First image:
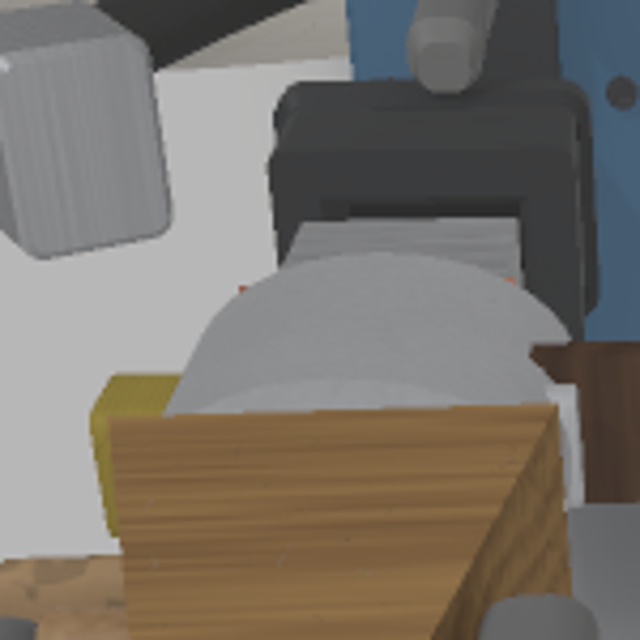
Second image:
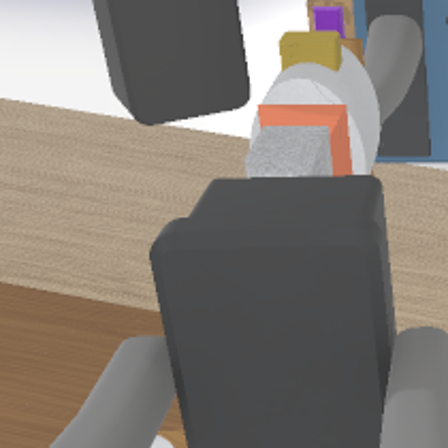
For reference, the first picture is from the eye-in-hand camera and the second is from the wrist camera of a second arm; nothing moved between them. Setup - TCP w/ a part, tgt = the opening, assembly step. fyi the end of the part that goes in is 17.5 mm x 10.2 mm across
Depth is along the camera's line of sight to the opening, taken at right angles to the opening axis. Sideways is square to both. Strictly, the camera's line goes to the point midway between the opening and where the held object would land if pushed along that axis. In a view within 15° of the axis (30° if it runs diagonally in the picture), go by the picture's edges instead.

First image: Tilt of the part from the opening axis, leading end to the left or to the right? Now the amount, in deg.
Right, 1°
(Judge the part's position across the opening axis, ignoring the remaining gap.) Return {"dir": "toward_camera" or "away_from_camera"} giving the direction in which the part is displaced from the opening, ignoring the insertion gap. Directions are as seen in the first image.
{"dir": "toward_camera"}
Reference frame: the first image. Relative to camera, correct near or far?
Far
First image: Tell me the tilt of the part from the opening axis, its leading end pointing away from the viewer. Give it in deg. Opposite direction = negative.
-1
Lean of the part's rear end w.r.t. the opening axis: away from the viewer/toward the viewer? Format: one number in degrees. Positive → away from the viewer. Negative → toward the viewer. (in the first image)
1
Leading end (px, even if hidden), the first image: (419, 269)
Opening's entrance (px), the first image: (429, 259)
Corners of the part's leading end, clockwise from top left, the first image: (323, 221), (504, 217), (512, 316), (335, 321)
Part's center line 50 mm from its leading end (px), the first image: (352, 498)
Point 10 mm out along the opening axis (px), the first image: (423, 291)
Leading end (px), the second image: (284, 222)
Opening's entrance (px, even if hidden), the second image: (308, 284)
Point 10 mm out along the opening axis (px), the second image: (318, 255)
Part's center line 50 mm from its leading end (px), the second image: (326, 121)
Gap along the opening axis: 27 mm
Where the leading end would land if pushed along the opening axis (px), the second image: (252, 295)
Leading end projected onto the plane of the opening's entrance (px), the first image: (437, 185)
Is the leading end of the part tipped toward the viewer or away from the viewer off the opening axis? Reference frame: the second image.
Away
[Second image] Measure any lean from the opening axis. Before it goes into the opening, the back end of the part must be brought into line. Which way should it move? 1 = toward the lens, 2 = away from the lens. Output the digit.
2
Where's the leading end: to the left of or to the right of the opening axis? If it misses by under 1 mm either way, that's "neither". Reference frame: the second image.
Left
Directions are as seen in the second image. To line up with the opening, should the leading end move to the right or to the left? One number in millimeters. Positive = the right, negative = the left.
6
